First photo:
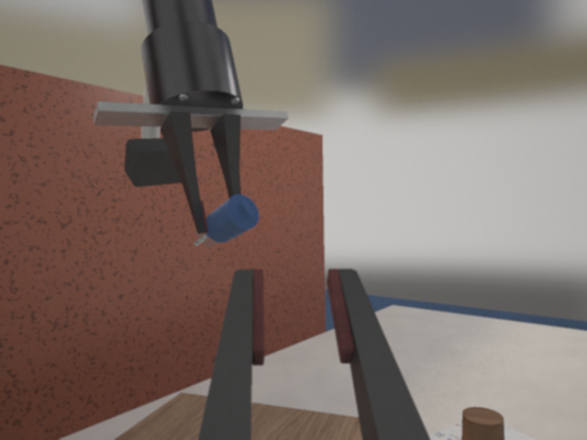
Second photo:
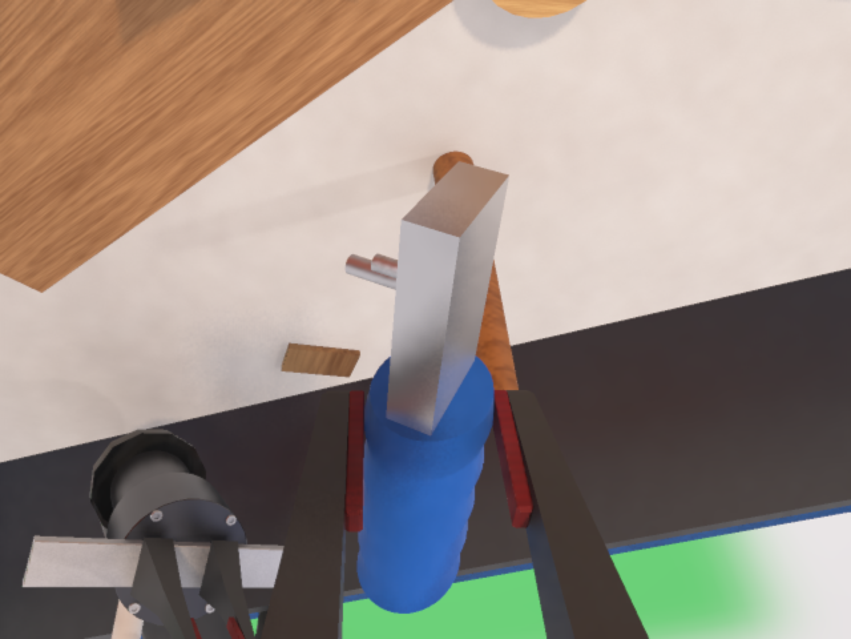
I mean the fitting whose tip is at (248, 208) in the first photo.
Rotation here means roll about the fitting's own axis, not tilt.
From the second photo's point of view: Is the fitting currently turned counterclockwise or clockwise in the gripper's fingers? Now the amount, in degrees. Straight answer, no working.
clockwise, 27 deg
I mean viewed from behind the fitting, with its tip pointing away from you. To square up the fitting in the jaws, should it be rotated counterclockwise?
yes
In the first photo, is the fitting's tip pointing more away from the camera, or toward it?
toward
